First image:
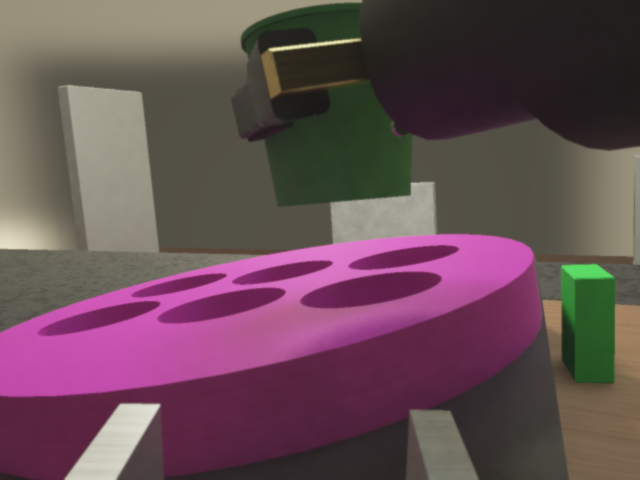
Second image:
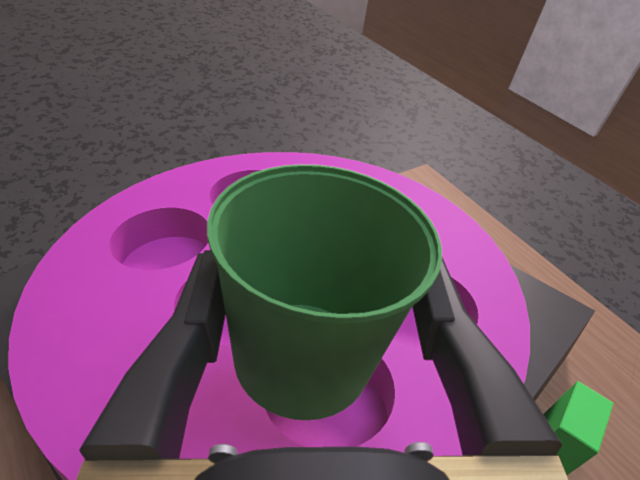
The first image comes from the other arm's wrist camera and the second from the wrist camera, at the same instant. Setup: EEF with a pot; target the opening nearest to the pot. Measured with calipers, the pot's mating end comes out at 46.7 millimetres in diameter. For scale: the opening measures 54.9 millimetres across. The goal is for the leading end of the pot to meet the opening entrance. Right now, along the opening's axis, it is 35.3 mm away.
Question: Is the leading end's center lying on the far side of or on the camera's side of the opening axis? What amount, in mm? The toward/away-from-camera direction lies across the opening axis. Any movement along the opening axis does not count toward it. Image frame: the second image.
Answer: Camera's side, 12.1 mm

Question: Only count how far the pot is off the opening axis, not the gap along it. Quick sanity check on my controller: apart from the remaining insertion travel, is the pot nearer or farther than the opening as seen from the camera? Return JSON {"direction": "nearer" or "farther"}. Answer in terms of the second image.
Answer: {"direction": "nearer"}

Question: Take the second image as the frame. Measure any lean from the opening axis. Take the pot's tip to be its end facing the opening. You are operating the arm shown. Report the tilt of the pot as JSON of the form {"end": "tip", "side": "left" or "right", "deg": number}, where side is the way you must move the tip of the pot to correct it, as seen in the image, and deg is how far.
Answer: {"end": "tip", "side": "right", "deg": 6}
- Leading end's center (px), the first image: (343, 201)
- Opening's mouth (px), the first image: (370, 288)
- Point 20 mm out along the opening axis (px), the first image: (361, 237)
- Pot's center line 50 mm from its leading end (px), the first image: (331, 56)
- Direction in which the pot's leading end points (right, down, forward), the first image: [0.08, 0.99, 0.07]
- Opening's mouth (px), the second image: (328, 385)
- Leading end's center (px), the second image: (302, 356)
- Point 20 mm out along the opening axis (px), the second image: (330, 355)
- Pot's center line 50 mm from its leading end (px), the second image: (323, 247)
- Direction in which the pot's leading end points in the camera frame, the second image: [-0.14, 0.76, 0.64]
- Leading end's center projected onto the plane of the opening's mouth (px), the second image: (301, 410)
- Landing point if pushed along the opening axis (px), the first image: (360, 298)
